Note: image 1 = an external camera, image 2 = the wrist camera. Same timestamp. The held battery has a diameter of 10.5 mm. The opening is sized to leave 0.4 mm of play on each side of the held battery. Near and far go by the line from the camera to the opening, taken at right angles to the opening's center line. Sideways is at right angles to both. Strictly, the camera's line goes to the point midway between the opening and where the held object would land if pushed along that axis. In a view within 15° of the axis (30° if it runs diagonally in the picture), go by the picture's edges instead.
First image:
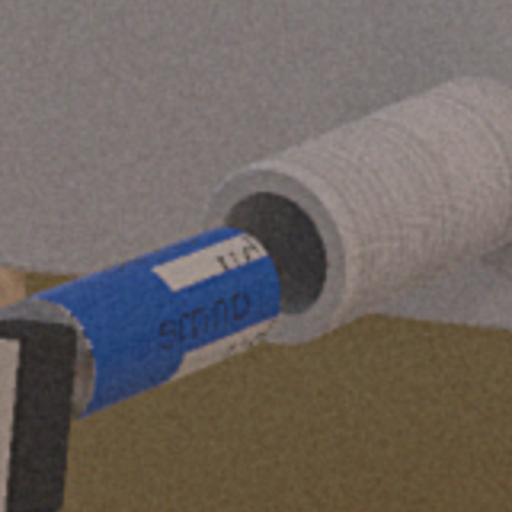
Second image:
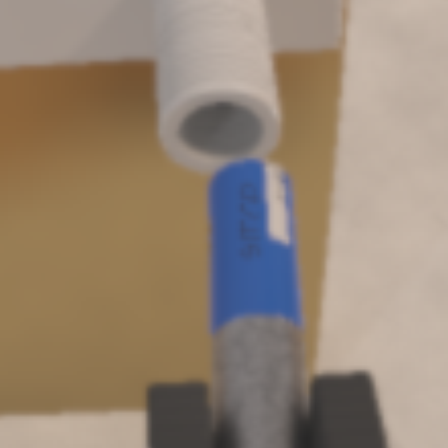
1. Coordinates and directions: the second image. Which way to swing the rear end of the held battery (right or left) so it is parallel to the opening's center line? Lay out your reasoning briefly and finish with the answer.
Leading end at (249, 186)
30 mm back along its center line: (259, 384)
If it were straight, that would be at (271, 387)
The difference has a component of 11.7 px left
At about 9.13 px/mm, that's 11.7 / 9.13 = 1.3 mm
Its rear end leans asin(1.3 / 30) = 2° that way, so its leading end points right
Answer: Right

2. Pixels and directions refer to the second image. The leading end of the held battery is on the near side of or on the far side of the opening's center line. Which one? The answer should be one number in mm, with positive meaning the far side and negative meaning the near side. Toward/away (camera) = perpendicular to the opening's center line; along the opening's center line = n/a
0.0

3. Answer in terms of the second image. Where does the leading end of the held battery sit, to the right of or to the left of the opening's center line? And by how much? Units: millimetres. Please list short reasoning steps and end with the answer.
Leading end at (249, 186), opening at (220, 133)
Gap along the axis ≈ 9.9 mm
Pushed straight in, it lands at (243, 131)
Its miss has a component of 22.8 px right
Scale that way ≈ 7.62 px/mm
Offset = 22.8 / 7.62 = 3.0 mm
Answer: Right, 3.0 mm

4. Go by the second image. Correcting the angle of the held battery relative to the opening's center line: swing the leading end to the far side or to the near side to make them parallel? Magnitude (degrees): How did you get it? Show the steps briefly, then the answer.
Leading end at (249, 186)
30 mm back along its center line: (259, 384)
If it were straight, that would be at (271, 387)
The difference has a component of 3.7 px to the near side
At about 4.93 px/mm, that's 3.7 / 4.93 = 0.8 mm
Its rear end leans asin(0.8 / 30) = 2° that way, so its leading end points to the far side
Answer: Near side, 2 deg
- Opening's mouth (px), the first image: (273, 255)
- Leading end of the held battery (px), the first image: (234, 287)
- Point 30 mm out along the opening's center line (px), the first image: (57, 354)
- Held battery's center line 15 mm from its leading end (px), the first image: (119, 332)
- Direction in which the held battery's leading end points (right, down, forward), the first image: [0.50, -0.10, 0.86]
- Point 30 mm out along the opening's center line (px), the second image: (238, 318)
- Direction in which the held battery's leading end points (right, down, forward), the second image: [0.02, -0.71, 0.71]
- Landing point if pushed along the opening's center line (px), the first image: (301, 256)
